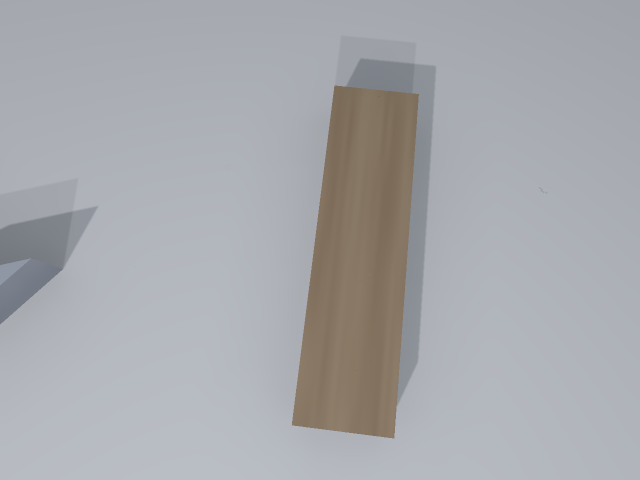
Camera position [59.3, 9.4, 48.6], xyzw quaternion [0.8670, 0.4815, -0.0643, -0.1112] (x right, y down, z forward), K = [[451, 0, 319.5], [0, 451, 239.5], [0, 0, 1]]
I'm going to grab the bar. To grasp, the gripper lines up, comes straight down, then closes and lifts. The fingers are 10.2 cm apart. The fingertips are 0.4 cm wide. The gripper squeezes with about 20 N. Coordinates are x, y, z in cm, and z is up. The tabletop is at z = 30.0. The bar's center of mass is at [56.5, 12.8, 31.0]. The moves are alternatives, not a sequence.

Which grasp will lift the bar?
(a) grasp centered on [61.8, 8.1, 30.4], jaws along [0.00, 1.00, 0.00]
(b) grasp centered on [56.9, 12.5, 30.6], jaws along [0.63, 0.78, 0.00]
(b)

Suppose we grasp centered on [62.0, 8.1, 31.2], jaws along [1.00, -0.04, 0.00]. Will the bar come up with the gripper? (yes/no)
no

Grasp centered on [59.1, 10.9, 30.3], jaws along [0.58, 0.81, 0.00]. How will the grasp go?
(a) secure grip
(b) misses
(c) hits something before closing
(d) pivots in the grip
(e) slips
a

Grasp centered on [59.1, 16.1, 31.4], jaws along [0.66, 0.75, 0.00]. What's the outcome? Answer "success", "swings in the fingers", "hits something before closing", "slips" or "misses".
hits something before closing

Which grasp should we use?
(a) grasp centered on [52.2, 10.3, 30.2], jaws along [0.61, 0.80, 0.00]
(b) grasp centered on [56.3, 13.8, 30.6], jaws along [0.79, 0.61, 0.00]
(b)

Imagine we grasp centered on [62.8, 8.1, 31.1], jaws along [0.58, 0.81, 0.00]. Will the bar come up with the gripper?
No

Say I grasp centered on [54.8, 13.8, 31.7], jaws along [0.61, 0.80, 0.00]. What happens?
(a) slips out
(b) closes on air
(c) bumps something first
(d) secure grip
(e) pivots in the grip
d

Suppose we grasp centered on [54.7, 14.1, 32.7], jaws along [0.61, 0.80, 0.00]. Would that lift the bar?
No.

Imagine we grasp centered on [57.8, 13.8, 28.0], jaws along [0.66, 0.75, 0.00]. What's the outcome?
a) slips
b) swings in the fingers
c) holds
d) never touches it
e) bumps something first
e
